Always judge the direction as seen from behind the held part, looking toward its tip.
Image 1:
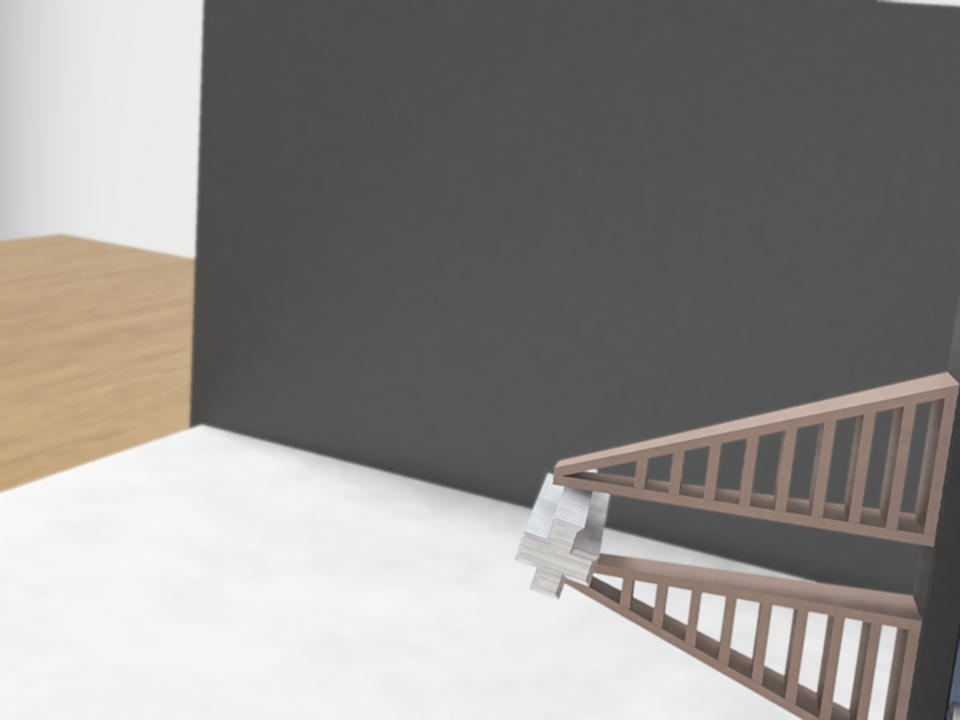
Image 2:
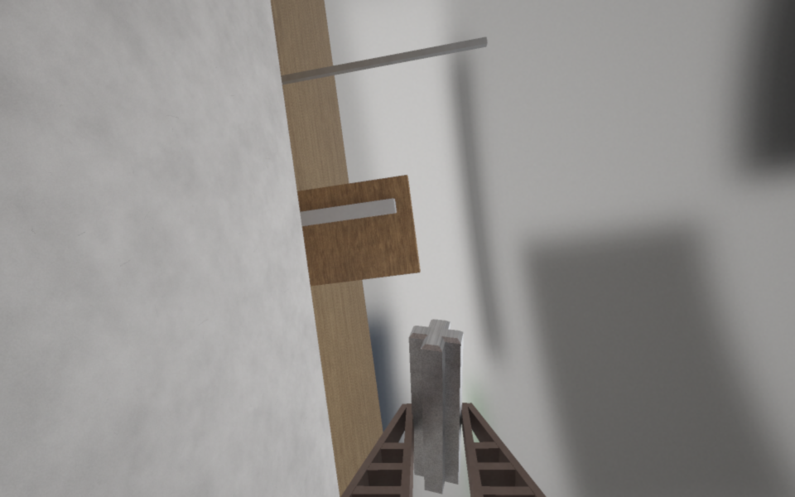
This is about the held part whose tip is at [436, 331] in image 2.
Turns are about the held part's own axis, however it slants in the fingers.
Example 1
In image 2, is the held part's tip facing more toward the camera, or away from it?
toward
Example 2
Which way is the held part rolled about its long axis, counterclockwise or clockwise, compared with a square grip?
counterclockwise
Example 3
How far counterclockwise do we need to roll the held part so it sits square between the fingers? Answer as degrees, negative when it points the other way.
-12.3
